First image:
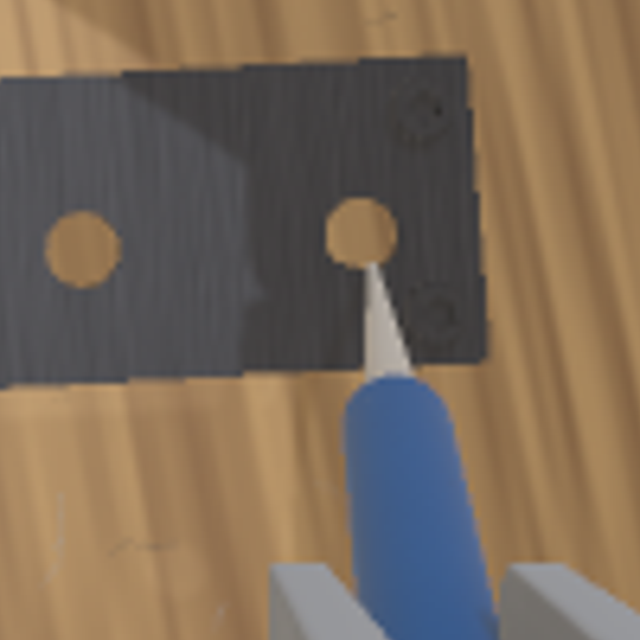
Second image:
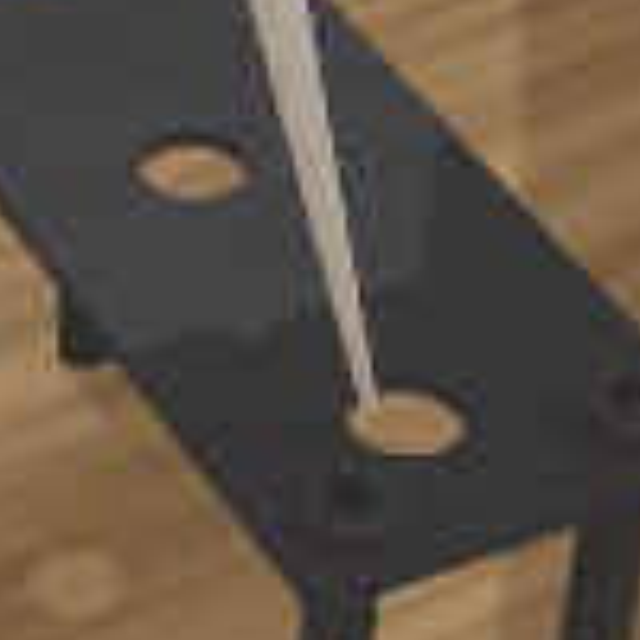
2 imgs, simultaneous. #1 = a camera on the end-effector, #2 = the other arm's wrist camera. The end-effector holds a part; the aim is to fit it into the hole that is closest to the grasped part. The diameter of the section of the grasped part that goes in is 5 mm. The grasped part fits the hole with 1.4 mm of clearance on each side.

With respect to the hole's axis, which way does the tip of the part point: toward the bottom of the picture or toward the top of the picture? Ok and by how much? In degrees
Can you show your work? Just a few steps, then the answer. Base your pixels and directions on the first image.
Tip at [372, 266]
50 mm back along its center line: [394, 408]
If it were straight, that would be at [518, 303]
The difference has a component of 107.1 px toward the bottom of the picture
At about 12.23 px/mm, that's 107.1 / 12.23 = 8.8 mm
Its rear end leans asin(8.8 / 50) = 10° that way, so its tip points toward the top of the picture
Final answer: up, 10°
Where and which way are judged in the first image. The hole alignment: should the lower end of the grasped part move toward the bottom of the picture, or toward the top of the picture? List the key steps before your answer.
Tip at [372, 266], hole at [362, 235]
Gap along the axis ≈ 2.1 mm
Pushed straight in, it lands at [367, 264]
Its miss has a component of 29.6 px toward the bottom of the picture
Scale that way ≈ 9.61 px/mm
Offset = 29.6 / 9.61 = 3.1 mm
Final answer: up
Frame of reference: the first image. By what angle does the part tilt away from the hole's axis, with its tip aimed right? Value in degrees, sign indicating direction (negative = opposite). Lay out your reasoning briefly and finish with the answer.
Tip at [372, 266]
50 mm back along its center line: [394, 408]
If it were straight, that would be at [518, 303]
The difference has a component of 121.1 px left
At about 12.09 px/mm, that's 121.1 / 12.09 = 10.0 mm
Its rear end leans asin(10.0 / 50) = 12° that way, so its tip points right
Final answer: 12
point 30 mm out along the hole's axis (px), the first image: [440, 251]
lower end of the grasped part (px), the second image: [369, 406]
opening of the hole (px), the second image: [406, 414]
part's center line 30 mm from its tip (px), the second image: [281, 14]
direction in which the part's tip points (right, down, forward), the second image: [0.26, 0.78, 0.57]
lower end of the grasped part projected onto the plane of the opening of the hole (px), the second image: [367, 430]
